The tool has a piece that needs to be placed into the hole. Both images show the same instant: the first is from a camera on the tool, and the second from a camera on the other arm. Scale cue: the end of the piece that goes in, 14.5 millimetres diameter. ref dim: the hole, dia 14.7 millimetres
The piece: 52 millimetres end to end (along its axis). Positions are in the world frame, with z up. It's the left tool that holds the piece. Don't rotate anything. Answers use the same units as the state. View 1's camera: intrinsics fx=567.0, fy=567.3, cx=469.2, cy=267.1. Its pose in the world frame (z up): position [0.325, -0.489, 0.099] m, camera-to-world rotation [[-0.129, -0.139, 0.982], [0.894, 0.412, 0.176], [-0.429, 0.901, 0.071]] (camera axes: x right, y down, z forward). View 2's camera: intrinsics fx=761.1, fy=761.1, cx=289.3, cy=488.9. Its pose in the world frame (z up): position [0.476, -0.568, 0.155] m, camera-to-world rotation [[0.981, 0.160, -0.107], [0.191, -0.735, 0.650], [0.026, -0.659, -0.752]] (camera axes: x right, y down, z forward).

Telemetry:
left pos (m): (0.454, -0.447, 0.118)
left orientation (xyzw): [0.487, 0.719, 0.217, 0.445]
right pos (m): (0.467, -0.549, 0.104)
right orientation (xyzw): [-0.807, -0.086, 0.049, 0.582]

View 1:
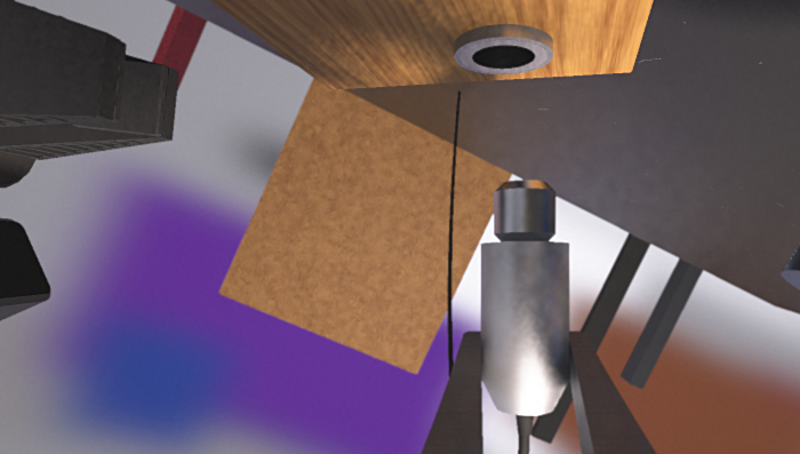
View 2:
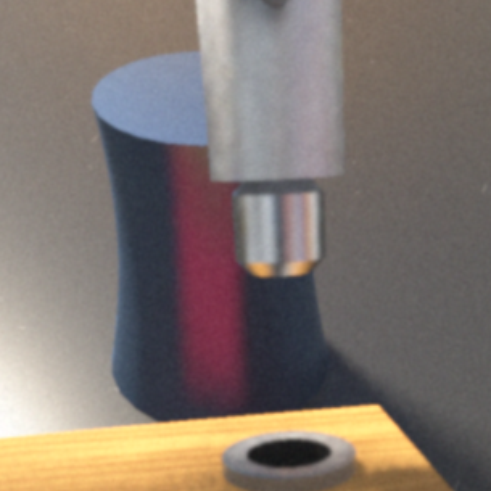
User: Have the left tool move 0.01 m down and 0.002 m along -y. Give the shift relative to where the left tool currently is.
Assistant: (0.000, -0.002, -0.010)
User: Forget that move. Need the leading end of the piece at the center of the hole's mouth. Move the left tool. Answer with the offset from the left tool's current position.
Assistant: (0.005, -0.016, -0.024)
